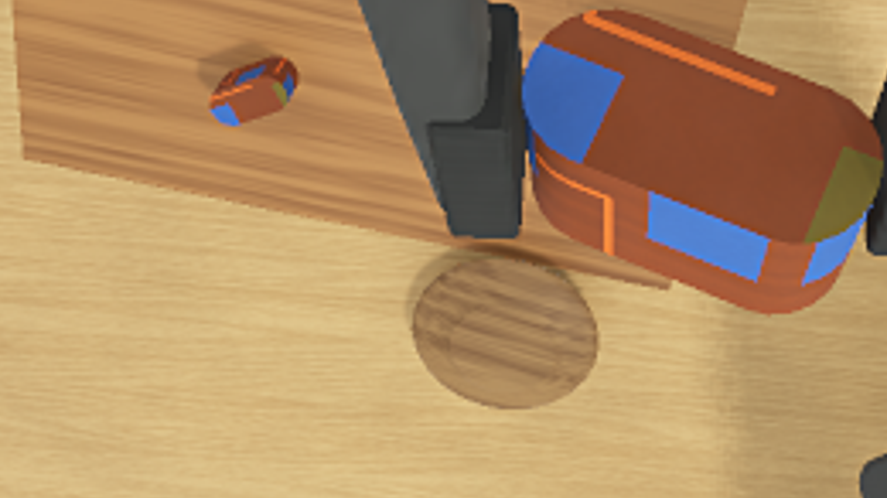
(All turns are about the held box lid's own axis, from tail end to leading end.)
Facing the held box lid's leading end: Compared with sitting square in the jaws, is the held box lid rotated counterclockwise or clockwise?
counterclockwise
